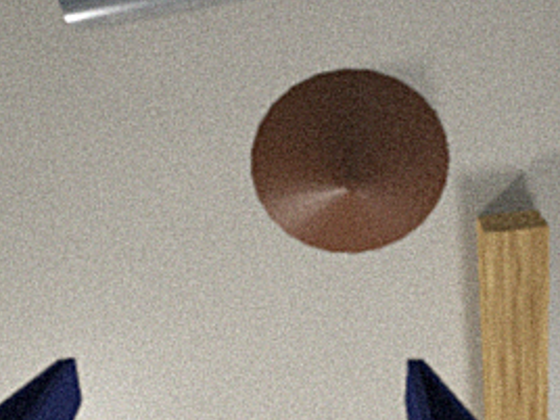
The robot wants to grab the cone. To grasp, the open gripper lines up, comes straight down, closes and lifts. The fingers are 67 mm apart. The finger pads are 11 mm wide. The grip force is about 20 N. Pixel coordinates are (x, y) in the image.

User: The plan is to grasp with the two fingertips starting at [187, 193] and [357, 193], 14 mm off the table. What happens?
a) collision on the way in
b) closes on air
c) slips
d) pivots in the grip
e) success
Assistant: a
